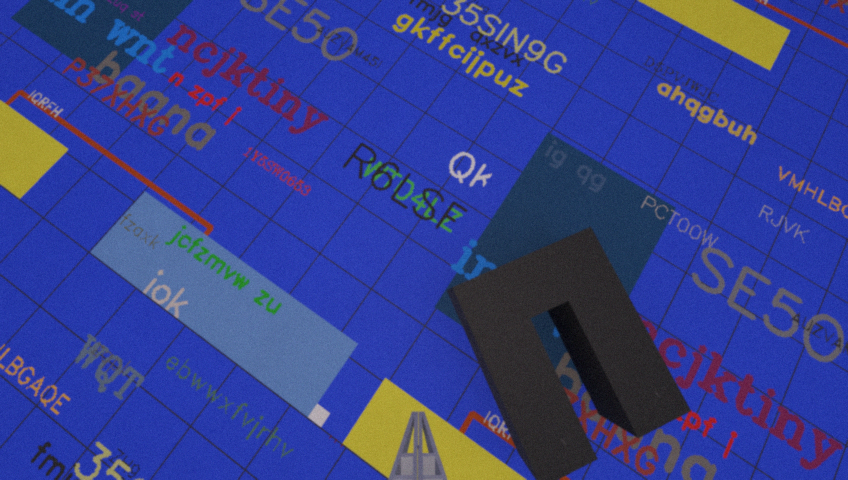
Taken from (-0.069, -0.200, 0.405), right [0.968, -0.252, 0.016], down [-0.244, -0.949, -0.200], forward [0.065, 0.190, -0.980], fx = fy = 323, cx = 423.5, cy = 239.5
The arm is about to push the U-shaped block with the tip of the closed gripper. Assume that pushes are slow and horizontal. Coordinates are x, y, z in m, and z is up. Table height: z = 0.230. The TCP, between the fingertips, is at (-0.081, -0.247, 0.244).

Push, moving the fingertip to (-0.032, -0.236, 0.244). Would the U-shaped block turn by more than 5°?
No.

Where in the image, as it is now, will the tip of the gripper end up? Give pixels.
(514, 361)

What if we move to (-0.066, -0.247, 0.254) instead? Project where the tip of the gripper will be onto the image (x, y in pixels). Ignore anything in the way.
(452, 412)
